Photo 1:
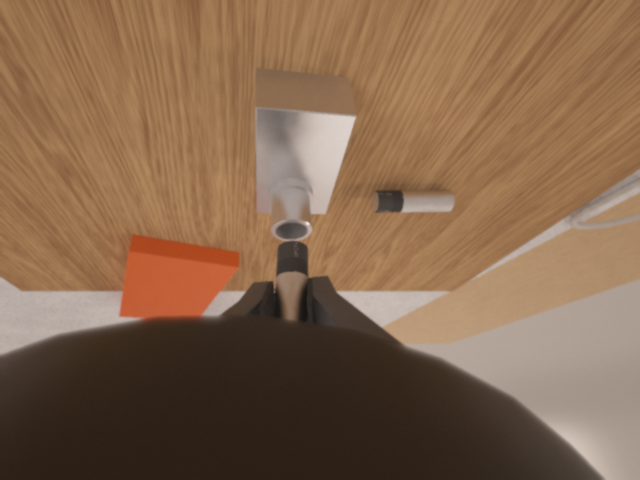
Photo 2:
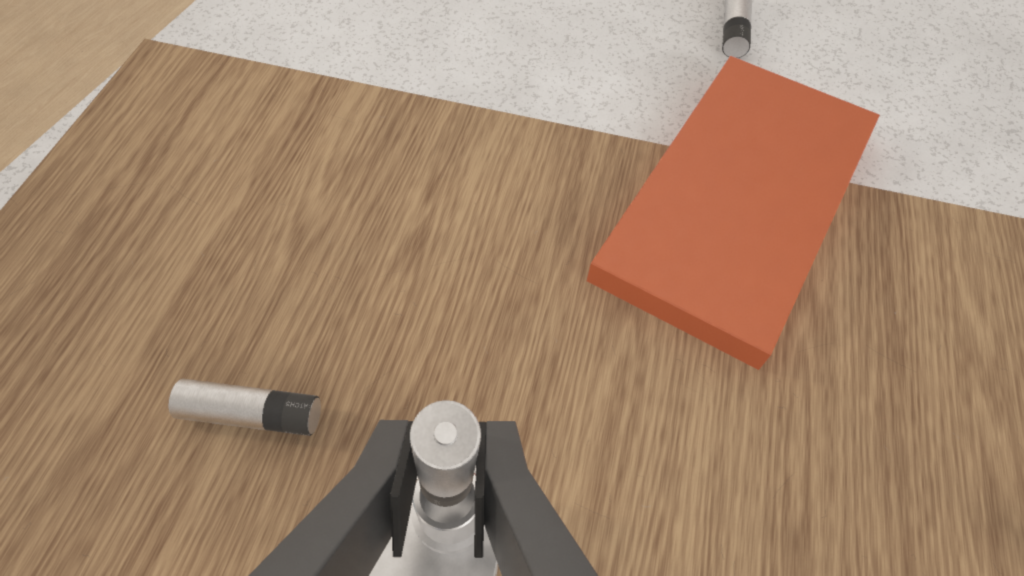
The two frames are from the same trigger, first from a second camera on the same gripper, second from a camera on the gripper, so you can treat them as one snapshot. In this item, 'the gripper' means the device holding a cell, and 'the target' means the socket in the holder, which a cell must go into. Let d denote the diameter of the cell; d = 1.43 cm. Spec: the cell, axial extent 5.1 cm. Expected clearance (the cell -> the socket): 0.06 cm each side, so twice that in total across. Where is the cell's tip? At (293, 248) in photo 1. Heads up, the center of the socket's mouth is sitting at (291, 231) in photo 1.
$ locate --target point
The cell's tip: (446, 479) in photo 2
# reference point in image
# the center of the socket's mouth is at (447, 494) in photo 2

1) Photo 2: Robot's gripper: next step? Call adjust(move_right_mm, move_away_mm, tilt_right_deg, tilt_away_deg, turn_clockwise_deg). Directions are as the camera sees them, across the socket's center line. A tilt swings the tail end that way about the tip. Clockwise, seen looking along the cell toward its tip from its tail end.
adjust(-0.4, -1.7, -2, 6, 0)
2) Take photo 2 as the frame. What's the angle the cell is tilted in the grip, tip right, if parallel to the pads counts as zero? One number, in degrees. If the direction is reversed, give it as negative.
-3
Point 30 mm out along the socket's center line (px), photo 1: (294, 291)
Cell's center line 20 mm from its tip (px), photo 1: (292, 287)
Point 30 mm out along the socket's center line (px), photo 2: (441, 461)
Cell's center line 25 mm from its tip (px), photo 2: (445, 460)
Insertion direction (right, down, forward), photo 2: [-0.03, 0.52, 0.85]
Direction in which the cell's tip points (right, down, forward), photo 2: [-0.08, 0.43, 0.90]
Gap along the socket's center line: 8.4 mm
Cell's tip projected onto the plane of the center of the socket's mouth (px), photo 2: (447, 488)
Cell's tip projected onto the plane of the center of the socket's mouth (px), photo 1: (292, 233)
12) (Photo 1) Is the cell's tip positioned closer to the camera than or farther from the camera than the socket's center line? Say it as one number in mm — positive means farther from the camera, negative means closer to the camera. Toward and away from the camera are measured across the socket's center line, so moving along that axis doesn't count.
+1.8
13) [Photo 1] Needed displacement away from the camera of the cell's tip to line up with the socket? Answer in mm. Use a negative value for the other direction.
-1.8
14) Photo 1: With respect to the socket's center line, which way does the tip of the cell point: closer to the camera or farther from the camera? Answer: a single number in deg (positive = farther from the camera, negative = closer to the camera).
+6
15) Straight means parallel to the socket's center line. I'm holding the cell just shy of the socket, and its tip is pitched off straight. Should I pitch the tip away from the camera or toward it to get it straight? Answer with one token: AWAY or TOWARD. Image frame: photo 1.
TOWARD
